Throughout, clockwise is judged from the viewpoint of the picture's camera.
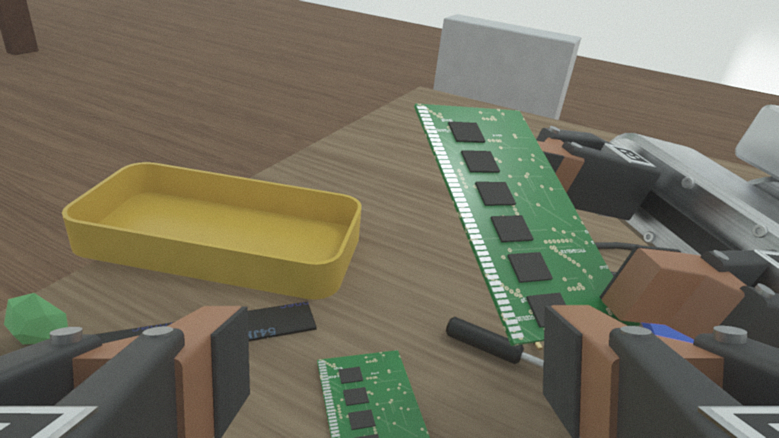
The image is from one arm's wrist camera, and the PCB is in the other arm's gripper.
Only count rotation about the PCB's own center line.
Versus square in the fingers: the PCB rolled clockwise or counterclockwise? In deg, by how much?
19° clockwise
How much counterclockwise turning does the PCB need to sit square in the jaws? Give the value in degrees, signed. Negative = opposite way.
+19
